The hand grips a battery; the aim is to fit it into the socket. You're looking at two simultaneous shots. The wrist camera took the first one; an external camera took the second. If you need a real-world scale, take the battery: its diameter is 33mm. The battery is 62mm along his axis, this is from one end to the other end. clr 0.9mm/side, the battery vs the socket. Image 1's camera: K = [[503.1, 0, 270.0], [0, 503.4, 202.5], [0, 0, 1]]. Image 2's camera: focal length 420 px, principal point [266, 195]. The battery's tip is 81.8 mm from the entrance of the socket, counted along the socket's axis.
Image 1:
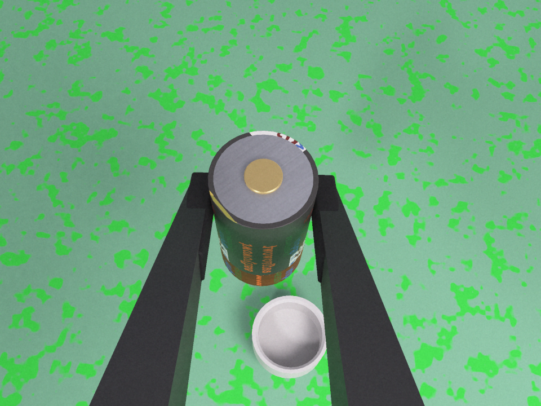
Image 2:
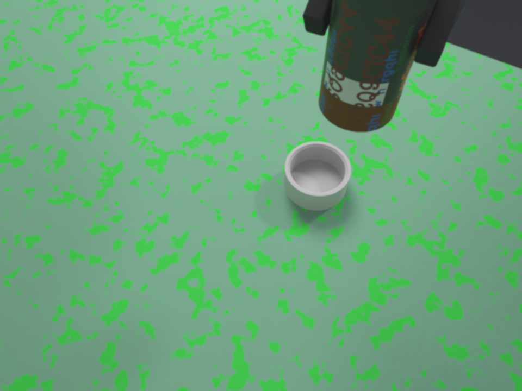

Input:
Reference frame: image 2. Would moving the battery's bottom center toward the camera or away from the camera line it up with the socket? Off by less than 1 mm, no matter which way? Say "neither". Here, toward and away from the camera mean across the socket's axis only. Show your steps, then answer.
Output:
Image 2: bottom at [356, 103], socket at [317, 167]
Image 1: bottom at [261, 246], socket at [290, 333]
Let g be the gap along the axis, d the offset away from image 2's camera, and s the offset to the right in image 2
s ≈ 12.9 mm
In image 2 it looks 29.7 mm out along the axis: 0.57 g + 0.82 d - 0.04 s = 29.7
In image 1 it looks 29.6 mm out along the axis: 0.22 g - 0.88 d - 0.43 s = 29.6
Solving: g = 81.2 mm, d = -19.6 mm
Final answer: away
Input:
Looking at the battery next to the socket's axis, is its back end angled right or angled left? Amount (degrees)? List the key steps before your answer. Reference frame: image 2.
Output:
Bottom at [356, 103]
30 mm back along its center line: [370, 45]
If it were straight, that would be at [370, 47]
The difference has a component of 0.4 px right
At about 2.74 px/mm, that's 0.4 / 2.74 = 0.1 mm
Its back end leans asin(0.1 / 30) = 0° that way
Final answer: 0°
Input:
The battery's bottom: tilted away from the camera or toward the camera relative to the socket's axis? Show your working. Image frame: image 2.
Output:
Bottom at [356, 103]
30 mm back along its center line: [370, 45]
If it were straight, that would be at [370, 47]
The difference has a component of 1.9 px away from the camera
At about 1.83 px/mm, that's 1.9 / 1.83 = 1.0 mm
Its back end leans asin(1.0 / 30) = 2° that way, so its bottom points toward the camera
Final answer: toward
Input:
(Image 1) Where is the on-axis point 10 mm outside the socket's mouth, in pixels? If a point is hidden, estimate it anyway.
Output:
[291, 329]
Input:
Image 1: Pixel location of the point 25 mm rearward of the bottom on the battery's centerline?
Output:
[262, 223]
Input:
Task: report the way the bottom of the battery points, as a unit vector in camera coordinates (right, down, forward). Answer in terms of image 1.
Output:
[-0.02, 0.42, 0.91]
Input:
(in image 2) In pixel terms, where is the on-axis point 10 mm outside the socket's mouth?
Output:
[319, 158]
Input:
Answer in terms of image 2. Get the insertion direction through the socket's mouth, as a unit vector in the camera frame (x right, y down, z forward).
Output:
[0.01, 0.50, 0.86]
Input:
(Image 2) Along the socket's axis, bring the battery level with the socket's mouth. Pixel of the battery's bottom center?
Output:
[333, 198]
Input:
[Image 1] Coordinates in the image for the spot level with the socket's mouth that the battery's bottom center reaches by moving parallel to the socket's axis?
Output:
[260, 301]
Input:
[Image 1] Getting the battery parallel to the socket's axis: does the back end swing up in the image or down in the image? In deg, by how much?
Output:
2° up
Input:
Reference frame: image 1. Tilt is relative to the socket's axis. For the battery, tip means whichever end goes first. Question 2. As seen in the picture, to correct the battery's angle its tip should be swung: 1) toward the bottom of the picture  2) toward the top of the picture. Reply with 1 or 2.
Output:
1
